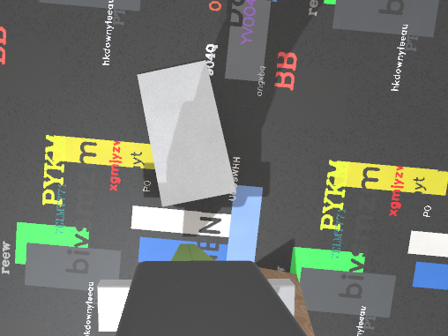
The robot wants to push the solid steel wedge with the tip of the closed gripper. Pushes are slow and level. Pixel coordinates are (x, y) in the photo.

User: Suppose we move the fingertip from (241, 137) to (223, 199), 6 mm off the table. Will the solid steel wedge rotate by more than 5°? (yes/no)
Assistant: yes
